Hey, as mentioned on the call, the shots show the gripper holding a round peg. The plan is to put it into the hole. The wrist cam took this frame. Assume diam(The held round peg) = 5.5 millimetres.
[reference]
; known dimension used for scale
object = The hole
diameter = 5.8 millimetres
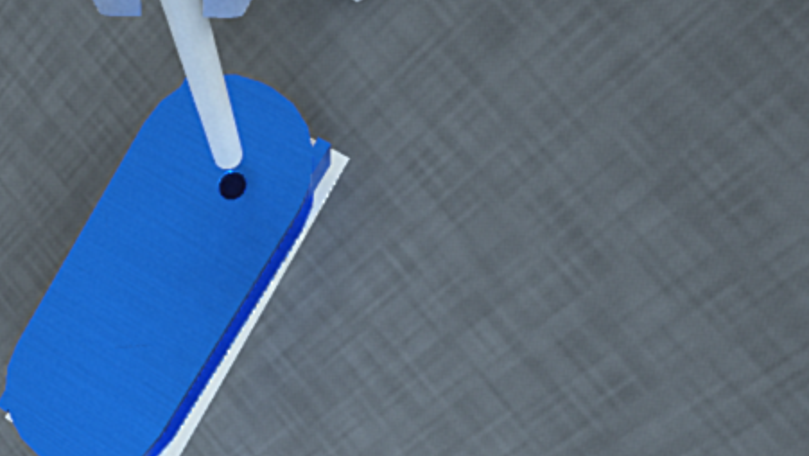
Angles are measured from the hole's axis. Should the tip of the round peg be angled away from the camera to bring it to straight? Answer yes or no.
yes

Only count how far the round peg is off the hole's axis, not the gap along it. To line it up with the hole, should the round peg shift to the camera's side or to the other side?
the camera's side

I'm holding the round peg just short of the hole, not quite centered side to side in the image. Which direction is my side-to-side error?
Rightward.
